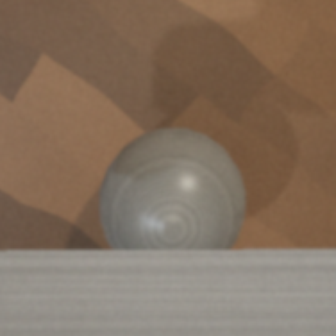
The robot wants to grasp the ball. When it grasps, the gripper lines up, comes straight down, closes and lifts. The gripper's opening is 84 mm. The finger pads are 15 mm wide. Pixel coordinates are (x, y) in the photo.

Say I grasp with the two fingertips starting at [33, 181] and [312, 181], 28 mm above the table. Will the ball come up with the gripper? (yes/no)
yes
